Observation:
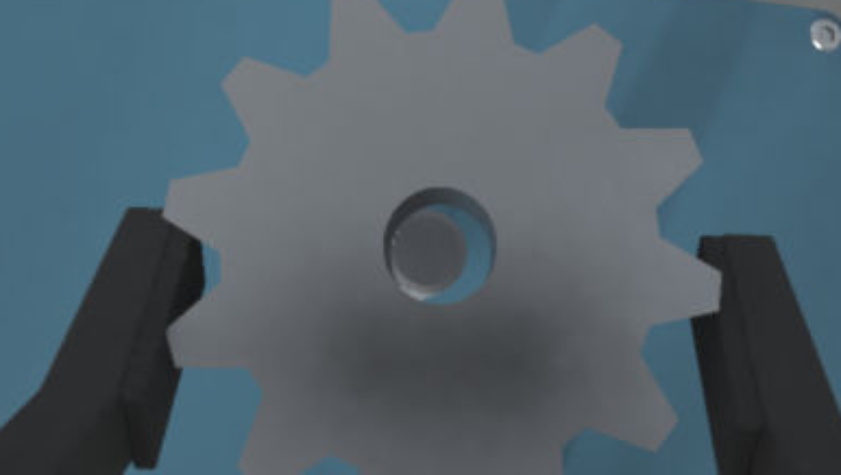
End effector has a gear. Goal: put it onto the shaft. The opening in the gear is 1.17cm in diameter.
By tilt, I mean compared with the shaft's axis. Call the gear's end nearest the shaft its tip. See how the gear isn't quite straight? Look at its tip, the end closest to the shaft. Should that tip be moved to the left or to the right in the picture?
Left
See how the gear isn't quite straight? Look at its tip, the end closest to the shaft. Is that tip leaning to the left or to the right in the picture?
Right
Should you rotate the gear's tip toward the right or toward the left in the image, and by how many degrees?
Toward the left, 8°
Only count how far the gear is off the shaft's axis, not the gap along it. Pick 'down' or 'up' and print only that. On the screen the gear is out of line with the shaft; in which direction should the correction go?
up
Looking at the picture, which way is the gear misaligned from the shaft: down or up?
Down
